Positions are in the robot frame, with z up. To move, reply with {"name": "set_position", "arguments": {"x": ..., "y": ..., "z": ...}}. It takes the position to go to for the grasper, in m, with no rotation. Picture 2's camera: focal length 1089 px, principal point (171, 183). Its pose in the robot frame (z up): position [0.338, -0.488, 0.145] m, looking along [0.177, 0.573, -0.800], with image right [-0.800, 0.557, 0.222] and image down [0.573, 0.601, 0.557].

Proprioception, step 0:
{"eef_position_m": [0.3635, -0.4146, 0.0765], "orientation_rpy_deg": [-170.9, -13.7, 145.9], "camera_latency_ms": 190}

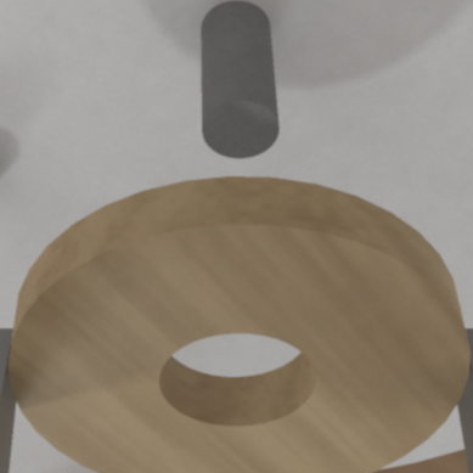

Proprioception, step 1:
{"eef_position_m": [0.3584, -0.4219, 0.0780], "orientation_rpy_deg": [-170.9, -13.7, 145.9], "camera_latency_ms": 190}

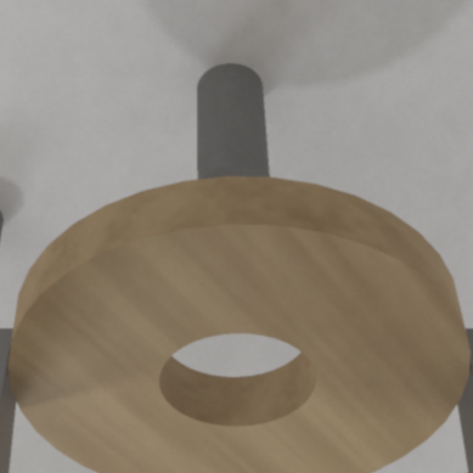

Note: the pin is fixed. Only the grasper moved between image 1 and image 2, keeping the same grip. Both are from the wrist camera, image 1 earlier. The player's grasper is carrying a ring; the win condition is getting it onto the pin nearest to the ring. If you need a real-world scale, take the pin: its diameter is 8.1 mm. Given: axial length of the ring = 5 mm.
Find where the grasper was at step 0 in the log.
[0.3635, -0.4146, 0.0765]

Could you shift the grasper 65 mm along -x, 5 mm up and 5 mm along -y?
{"name": "set_position", "arguments": {"x": 0.2934, "y": -0.4269, "z": 0.0830}}
